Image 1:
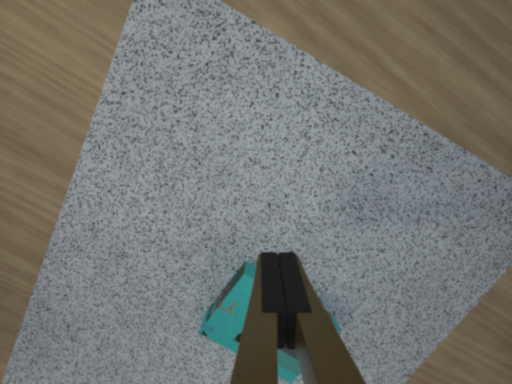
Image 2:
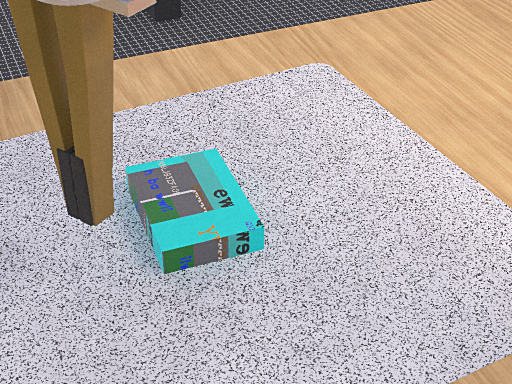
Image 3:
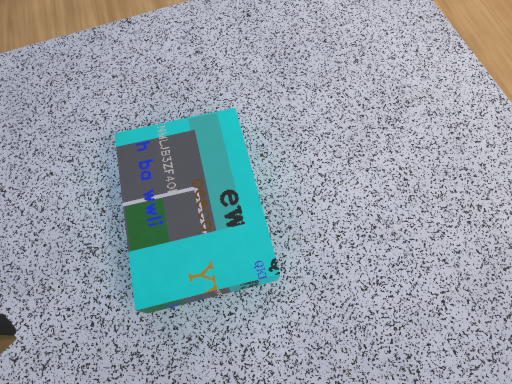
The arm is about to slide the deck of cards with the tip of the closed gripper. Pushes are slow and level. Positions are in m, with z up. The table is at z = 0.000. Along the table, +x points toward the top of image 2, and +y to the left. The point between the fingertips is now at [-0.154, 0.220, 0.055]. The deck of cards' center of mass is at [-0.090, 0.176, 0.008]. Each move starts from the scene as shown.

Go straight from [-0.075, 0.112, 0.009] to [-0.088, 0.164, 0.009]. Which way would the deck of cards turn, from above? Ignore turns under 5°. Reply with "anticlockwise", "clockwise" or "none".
none

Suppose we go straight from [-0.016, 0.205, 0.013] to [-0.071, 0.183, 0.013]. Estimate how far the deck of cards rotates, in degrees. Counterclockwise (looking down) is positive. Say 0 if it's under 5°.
0

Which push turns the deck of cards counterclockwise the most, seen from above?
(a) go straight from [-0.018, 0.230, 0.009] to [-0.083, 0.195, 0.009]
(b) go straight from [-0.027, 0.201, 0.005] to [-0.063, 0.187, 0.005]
(a)

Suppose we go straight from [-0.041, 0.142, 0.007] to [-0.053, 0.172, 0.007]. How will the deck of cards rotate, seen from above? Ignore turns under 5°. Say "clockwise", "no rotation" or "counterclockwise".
counterclockwise

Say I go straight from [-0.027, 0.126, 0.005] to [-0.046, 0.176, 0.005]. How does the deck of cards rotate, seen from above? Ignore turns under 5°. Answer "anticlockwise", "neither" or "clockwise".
anticlockwise

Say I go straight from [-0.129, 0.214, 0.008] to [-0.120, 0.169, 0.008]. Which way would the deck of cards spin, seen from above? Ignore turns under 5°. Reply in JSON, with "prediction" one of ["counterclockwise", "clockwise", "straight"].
{"prediction": "counterclockwise"}

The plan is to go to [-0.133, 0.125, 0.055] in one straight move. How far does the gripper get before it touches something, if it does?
All the way

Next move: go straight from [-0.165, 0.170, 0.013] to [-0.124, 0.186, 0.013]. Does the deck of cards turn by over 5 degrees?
Yes

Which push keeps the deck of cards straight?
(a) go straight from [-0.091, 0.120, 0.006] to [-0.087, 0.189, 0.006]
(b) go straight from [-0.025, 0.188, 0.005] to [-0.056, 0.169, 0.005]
(a)
